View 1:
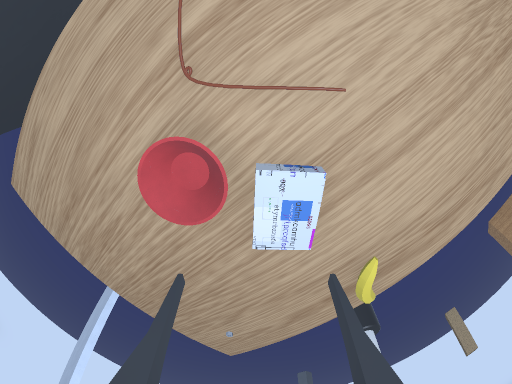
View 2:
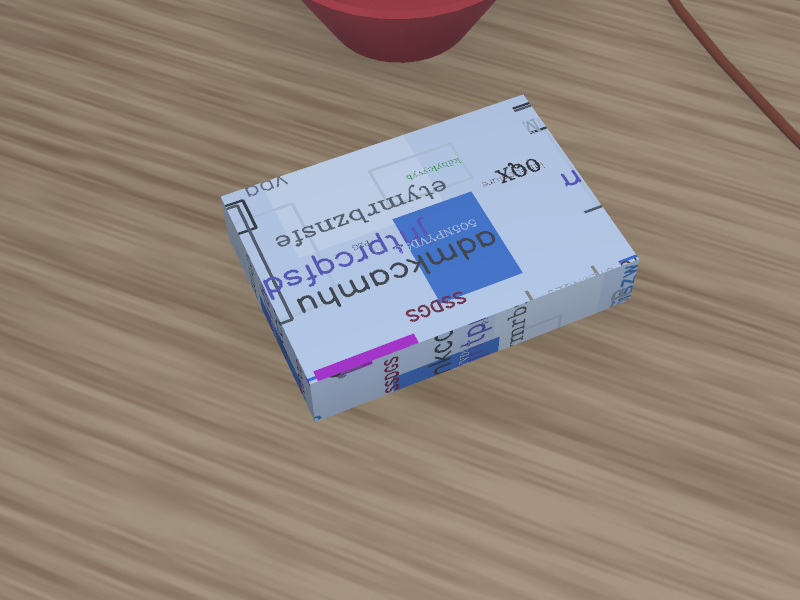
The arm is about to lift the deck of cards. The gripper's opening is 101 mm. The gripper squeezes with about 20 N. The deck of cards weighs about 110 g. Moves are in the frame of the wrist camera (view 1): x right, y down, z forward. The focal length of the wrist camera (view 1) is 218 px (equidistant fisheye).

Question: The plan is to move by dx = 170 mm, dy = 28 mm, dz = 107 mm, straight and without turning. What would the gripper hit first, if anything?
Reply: Nothing

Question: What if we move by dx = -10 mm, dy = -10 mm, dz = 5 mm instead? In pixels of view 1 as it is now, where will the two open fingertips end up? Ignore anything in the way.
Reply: (172, 260) and (314, 262)

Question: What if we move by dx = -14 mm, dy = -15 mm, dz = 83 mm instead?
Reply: (195, 234) and (291, 235)

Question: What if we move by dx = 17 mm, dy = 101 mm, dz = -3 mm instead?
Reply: (217, 380) and (333, 375)

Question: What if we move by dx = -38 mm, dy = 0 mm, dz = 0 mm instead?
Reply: (137, 272) and (275, 280)
